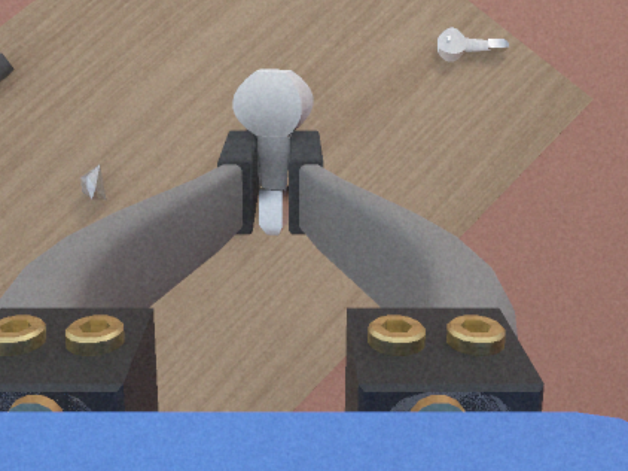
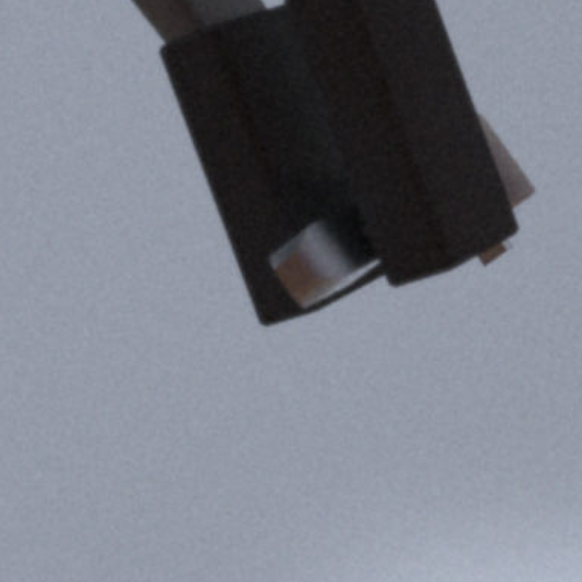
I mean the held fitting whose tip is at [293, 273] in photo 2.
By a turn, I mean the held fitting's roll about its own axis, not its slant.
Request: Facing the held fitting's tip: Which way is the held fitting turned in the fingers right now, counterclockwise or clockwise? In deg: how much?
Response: counterclockwise, 17°
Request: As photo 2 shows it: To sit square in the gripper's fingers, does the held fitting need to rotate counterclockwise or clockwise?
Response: clockwise
